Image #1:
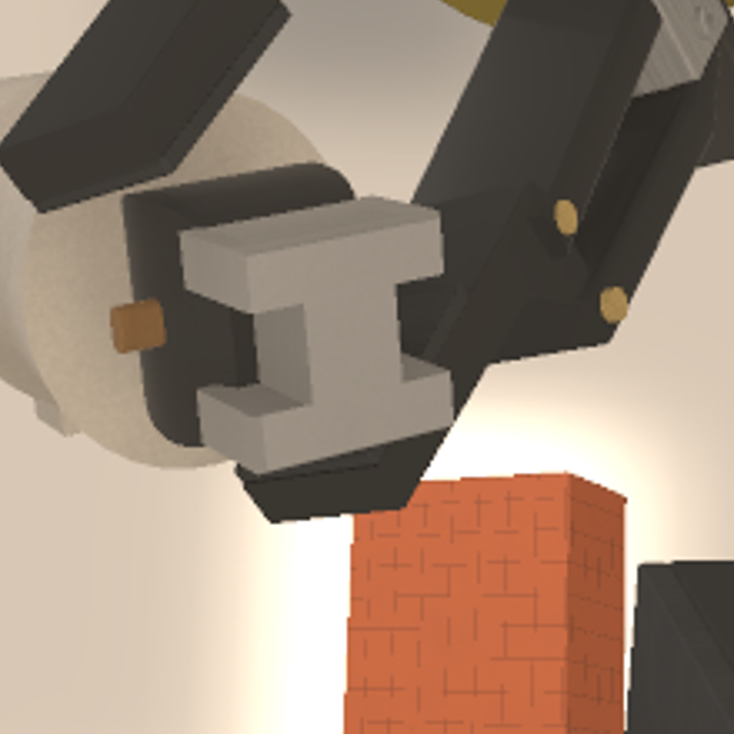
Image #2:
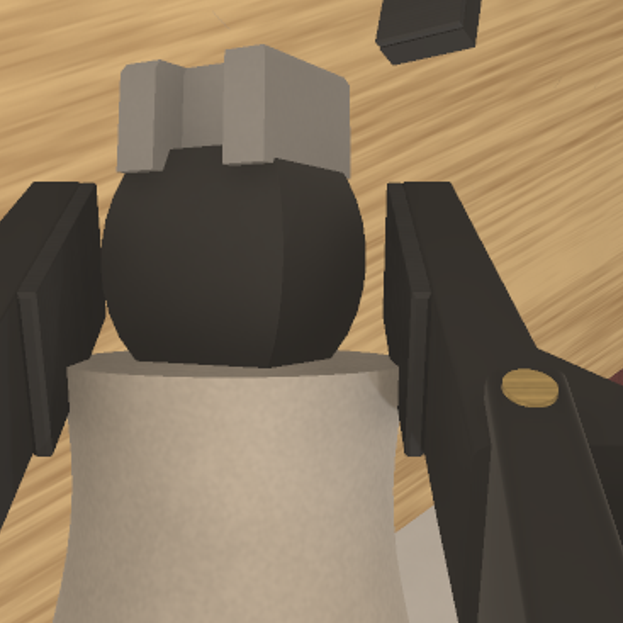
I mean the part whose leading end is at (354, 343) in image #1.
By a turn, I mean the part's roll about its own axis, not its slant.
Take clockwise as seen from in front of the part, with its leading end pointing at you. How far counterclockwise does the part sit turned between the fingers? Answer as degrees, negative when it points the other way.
-30
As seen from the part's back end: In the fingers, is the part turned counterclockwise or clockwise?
counterclockwise
